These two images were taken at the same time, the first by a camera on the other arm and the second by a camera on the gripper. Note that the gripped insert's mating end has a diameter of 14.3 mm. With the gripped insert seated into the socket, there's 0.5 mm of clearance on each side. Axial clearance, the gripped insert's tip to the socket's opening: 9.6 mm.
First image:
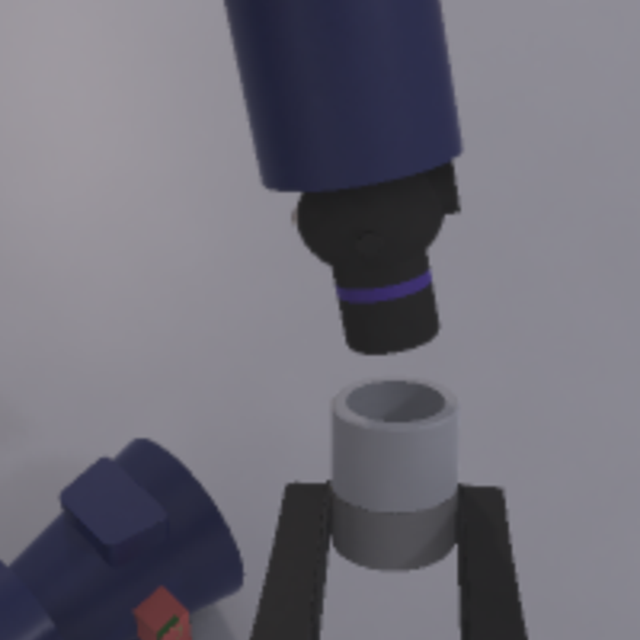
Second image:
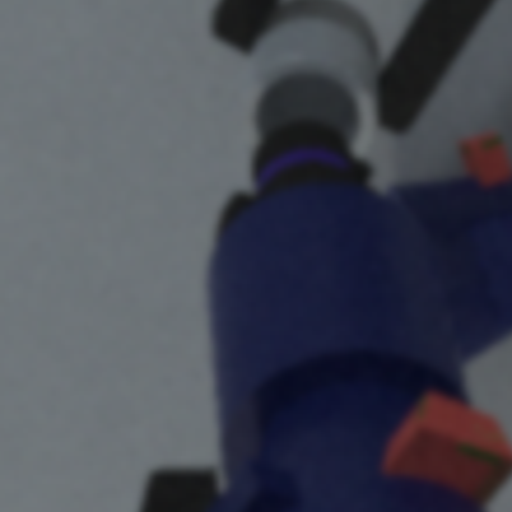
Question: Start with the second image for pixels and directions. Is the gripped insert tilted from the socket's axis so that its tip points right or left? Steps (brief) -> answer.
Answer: Tip at [301, 161]
50 mm back along its center line: [341, 397]
If it were straight, that would be at [280, 356]
The difference has a component of 65.3 px right
At about 8.58 px/mm, that's 65.3 / 8.58 = 7.6 mm
Its rear end leans asin(7.6 / 50) = 9° that way, so its tip points left
So: Left

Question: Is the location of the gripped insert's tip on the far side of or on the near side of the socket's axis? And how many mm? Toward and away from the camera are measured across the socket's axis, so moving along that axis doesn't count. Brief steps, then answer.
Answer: The second image: tip at [301, 161], socket at [307, 120]
The first image: tip at [393, 338], socket at [395, 400]
Let g be the gap along the axis, d the offset away from the second image's camera, and s the offset to the right in the second image
s ≈ -0.2 mm
In the second image it looks 5.7 mm out along the axis: 0.43 g + 0.9 d = 5.7
In the first image it looks 9.4 mm out along the axis: 0.91 g + 0.38 d - 0.16 s = 9.4
Solving: g = 9.6 mm, d = 1.8 mm
So: 1.8 mm to the far side

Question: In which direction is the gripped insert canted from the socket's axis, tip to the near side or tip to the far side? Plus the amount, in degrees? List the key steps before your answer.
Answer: If it were straight, the gripped insert would be seen about 27° from end-on
It's seen about 34° from end-on
Its rear end leans 34 - 27 = 7° to the far side, so its tip points to the near side
So: 7° to the near side

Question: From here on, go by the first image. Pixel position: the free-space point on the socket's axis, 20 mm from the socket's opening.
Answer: [397, 276]

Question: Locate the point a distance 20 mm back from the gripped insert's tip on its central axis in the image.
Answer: [370, 210]

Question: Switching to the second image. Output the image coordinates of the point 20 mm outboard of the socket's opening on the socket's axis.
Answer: [300, 185]

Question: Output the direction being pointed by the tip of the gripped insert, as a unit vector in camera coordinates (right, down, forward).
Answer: [-0.13, -0.61, 0.78]

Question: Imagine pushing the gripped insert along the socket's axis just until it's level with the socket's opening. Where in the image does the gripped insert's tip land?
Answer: [305, 130]

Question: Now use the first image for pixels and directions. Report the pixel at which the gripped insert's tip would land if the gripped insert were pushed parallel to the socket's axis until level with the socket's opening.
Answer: [392, 396]
